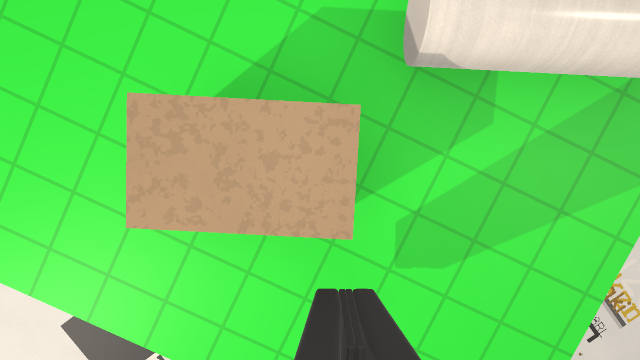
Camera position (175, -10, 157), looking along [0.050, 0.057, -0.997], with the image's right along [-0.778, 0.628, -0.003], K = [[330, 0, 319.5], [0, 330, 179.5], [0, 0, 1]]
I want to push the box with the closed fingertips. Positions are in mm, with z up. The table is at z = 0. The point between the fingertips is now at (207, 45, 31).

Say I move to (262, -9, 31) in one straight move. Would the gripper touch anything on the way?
No

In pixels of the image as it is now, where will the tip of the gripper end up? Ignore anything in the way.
(150, 296)

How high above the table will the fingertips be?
31 mm
